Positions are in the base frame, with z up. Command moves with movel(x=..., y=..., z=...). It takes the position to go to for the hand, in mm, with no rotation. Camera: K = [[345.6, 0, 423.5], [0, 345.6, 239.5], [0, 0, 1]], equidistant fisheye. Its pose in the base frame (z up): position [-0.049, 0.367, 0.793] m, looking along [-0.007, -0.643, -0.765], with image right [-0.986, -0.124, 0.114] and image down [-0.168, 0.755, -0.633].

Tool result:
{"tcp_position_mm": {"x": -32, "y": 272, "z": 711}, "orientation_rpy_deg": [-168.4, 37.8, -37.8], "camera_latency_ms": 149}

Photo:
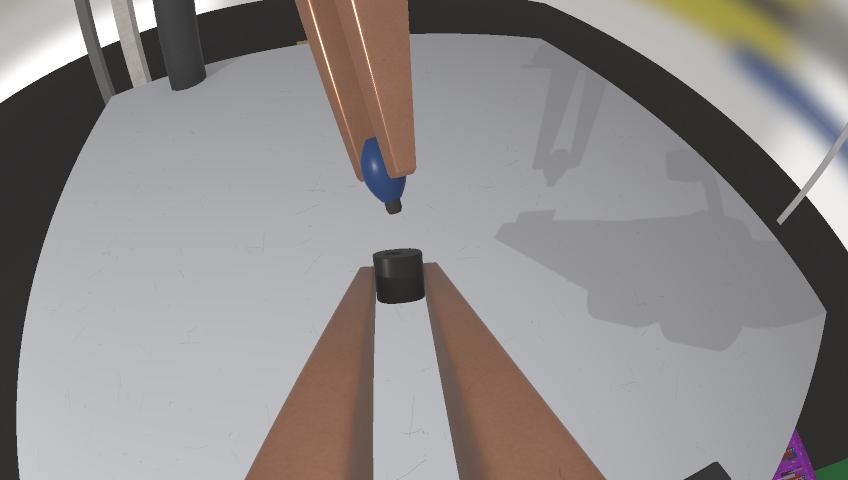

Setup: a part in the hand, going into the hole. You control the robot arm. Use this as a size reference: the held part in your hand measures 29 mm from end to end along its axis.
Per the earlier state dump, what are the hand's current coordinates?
{"x": -32, "y": 272, "z": 711}

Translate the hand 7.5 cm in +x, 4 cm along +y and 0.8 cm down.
movel(x=43, y=312, z=703)
